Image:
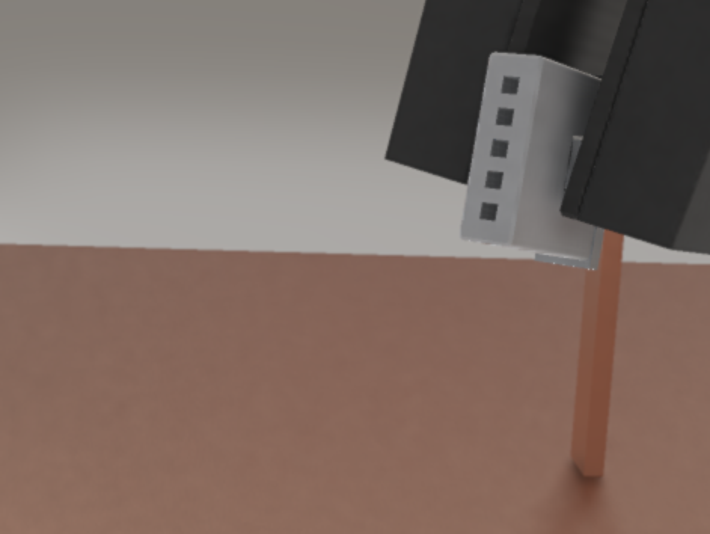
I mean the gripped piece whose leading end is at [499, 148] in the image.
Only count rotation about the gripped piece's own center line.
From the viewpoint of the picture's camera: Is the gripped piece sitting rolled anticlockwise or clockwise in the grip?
anticlockwise
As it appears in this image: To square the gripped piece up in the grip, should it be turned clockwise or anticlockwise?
clockwise
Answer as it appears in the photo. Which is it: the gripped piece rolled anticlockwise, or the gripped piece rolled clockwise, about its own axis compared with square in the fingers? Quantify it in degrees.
anticlockwise, 9°
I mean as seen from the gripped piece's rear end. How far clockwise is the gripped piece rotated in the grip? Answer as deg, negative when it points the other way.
9
